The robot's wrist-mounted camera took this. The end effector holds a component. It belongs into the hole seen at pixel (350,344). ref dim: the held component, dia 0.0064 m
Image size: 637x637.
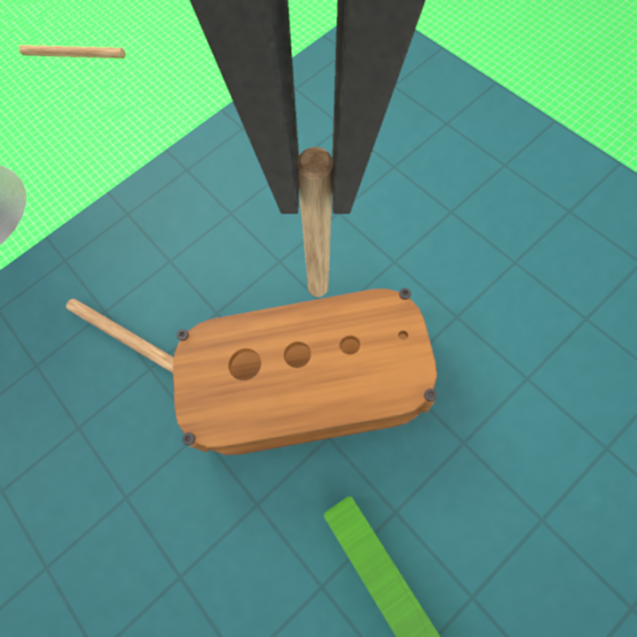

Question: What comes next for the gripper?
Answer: Tilt the component's top 4° left and 8° to the far side, pivoting on its bottom. Move the component 8.1 mm right and 1.4 mm to the near side. Then guide it straight in.
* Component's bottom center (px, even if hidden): (318, 287)
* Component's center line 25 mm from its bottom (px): (317, 260)
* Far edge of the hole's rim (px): (348, 335)
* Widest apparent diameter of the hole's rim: 20 px
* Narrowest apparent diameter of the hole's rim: 19 px
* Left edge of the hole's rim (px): (340, 346)
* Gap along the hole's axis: 56.9 mm
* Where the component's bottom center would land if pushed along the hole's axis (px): (330, 344)
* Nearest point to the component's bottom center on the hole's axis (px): (344, 287)
